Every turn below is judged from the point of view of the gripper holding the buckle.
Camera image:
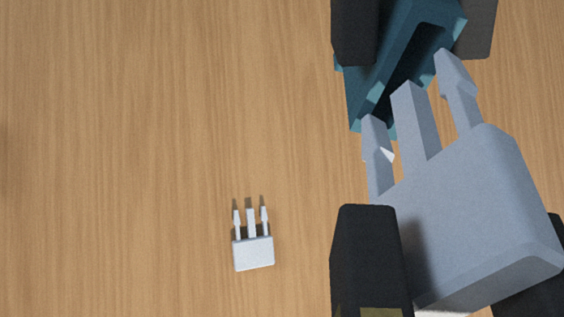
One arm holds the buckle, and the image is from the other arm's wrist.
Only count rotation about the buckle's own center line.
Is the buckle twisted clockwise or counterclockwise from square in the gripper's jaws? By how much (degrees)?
31 degrees clockwise
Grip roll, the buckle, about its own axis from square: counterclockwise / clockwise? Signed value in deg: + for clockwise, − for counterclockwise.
31
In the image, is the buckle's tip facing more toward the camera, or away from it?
Away
